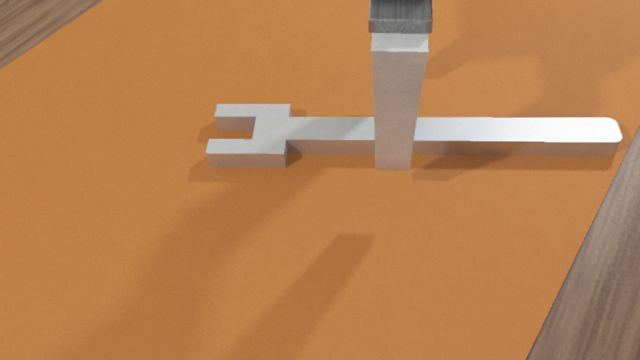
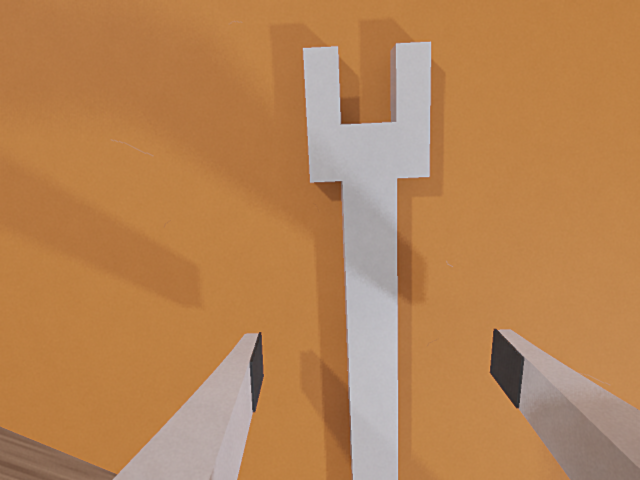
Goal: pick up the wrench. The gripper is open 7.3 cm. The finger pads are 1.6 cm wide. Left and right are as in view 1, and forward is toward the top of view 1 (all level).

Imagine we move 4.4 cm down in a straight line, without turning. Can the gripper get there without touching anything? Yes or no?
No
